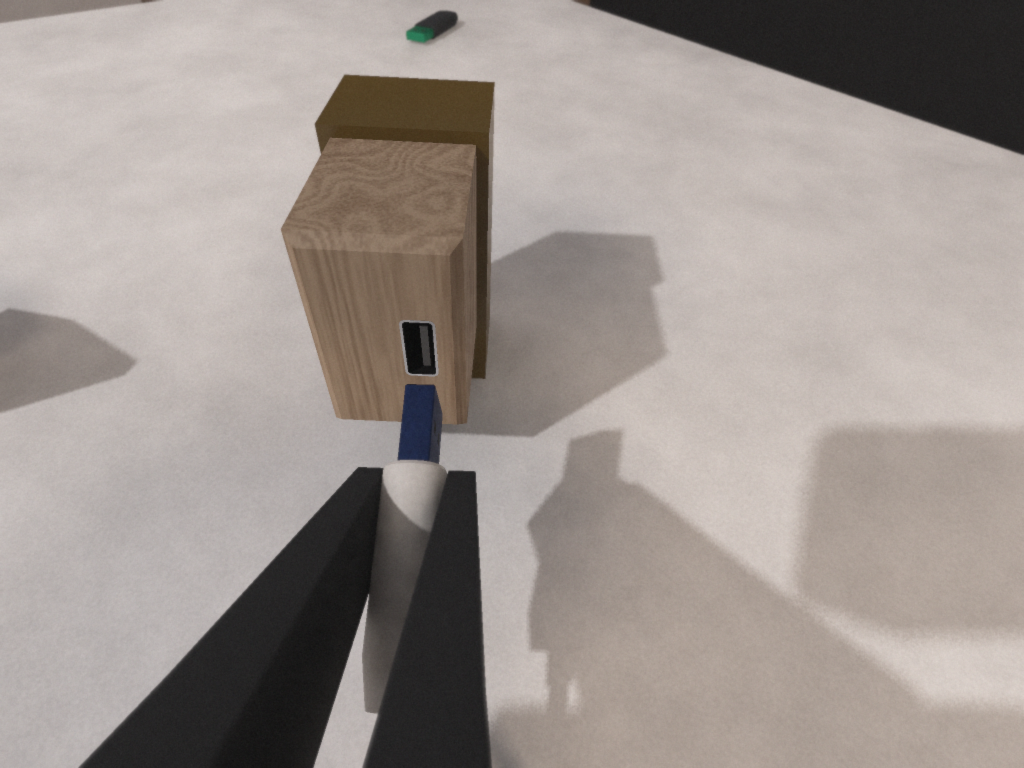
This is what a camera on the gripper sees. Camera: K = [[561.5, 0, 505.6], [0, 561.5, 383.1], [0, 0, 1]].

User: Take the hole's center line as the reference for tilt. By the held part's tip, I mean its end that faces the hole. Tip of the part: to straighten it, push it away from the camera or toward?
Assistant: Away
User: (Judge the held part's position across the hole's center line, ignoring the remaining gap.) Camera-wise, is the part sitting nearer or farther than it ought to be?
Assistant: nearer
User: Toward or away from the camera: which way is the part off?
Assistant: Toward the camera
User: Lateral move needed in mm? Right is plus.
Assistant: -2 mm
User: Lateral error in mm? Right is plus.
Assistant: 2 mm
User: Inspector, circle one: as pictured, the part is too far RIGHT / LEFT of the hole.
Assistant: Right
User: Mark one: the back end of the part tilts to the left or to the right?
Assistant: right
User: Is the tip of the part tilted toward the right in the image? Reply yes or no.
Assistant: no
